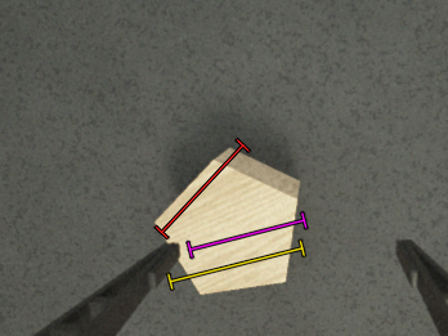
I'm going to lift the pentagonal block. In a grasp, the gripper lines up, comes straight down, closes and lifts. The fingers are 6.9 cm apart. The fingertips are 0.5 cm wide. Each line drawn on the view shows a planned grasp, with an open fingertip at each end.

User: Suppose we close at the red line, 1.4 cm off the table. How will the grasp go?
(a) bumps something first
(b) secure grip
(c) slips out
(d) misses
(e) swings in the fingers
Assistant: b
